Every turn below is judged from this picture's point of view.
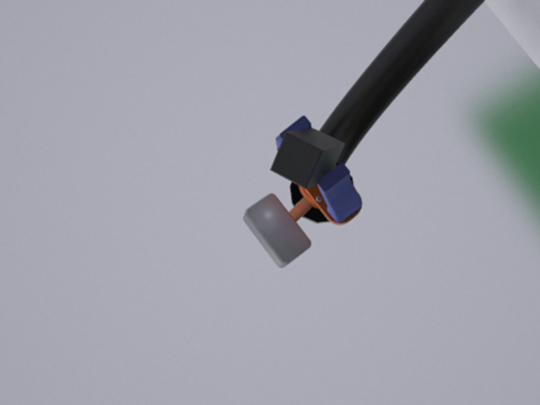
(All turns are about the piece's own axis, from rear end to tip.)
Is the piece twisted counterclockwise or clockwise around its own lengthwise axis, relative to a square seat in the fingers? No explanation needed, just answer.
Counterclockwise
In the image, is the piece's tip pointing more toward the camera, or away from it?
Toward
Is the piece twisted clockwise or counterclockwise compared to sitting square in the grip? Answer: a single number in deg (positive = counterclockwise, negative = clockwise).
+24
